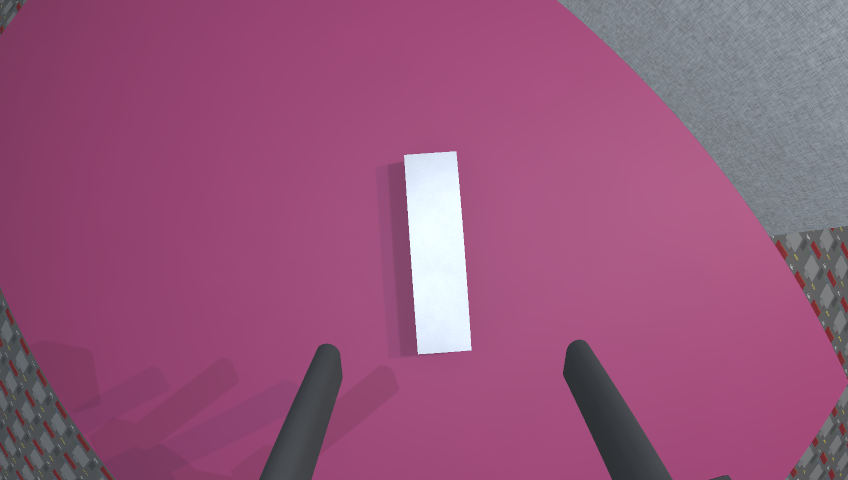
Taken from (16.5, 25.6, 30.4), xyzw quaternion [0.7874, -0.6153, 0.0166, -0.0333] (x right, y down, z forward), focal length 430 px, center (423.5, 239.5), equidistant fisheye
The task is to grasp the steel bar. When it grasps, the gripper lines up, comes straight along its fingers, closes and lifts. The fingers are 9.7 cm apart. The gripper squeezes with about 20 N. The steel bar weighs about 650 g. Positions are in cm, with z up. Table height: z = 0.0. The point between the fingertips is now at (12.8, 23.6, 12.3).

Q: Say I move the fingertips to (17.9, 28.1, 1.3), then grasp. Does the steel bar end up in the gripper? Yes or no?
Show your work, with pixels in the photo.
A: Open fingertips: (330, 243) and (471, 242)
Their height above the table: 1.3 cm
Way in: clear.
The fingers overlap it by 0.8 cm from their tips.
Width at the pads: 3.6 cm
Once gripped, the pads press on it head-on.
Weight: about 650 g
Center of mass: (437, 252)
The pads can hold that.
Answer: Yes
